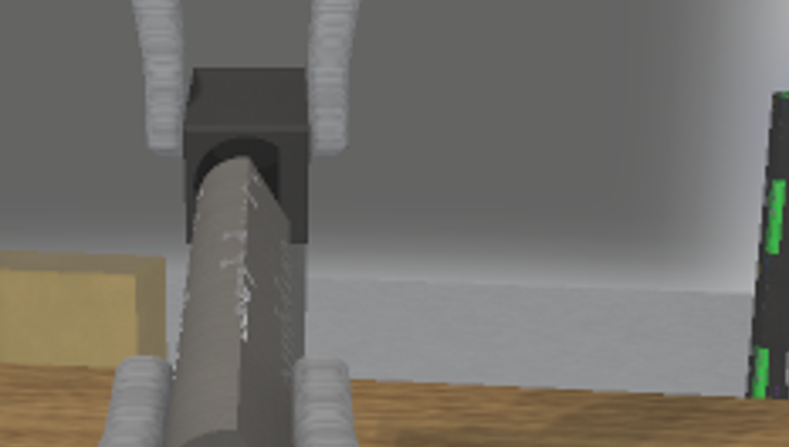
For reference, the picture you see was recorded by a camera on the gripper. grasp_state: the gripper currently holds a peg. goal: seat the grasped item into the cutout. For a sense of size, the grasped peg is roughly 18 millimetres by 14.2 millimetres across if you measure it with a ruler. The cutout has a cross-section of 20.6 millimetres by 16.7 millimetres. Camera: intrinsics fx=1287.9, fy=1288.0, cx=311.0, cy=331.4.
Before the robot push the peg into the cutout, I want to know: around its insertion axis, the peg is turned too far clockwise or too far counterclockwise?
Too far counterclockwise
